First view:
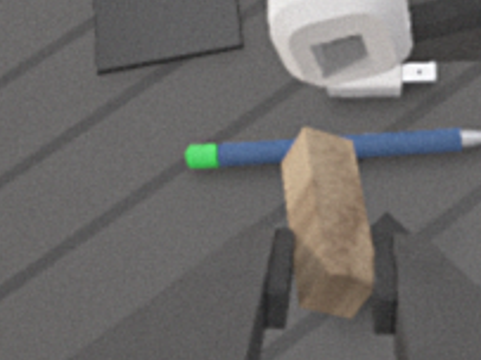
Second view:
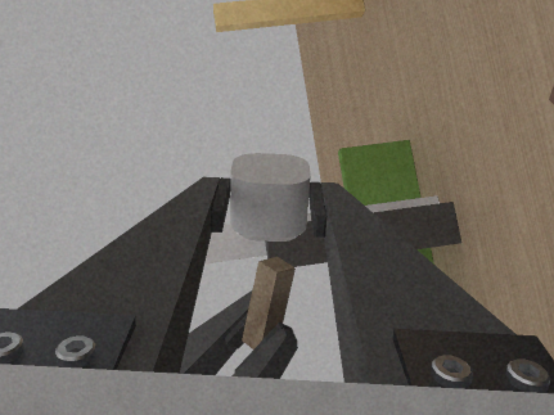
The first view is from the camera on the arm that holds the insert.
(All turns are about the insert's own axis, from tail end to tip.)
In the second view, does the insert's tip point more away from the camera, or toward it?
Toward
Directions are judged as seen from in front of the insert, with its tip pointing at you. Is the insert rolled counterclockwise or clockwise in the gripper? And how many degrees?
Counterclockwise, 25°
